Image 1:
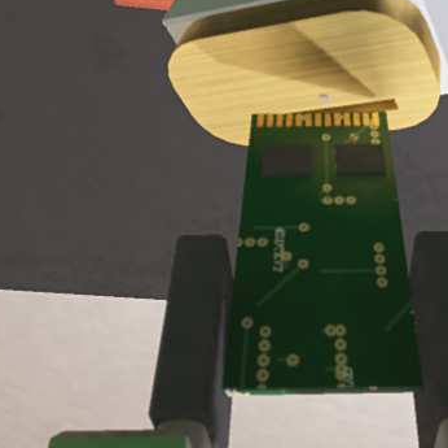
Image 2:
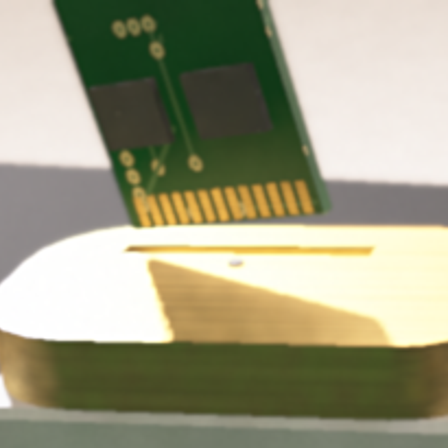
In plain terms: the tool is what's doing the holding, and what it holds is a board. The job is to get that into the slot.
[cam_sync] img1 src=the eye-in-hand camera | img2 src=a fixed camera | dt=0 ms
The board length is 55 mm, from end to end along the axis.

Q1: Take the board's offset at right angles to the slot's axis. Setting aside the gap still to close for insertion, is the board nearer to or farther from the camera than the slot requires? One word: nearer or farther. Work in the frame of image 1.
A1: nearer
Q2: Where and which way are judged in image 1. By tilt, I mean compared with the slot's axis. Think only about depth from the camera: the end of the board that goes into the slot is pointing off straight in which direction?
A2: Away from the camera
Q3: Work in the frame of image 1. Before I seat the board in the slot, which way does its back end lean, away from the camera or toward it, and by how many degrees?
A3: Toward the camera, by 6 degrees.
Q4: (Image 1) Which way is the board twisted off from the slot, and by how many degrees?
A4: Clockwise, 21°
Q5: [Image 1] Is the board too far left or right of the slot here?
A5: left
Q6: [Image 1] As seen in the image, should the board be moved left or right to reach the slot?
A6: Right
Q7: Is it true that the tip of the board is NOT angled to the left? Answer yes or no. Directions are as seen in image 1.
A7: no
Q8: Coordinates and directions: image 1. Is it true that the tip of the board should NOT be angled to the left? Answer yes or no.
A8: yes
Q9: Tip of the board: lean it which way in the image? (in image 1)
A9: Right
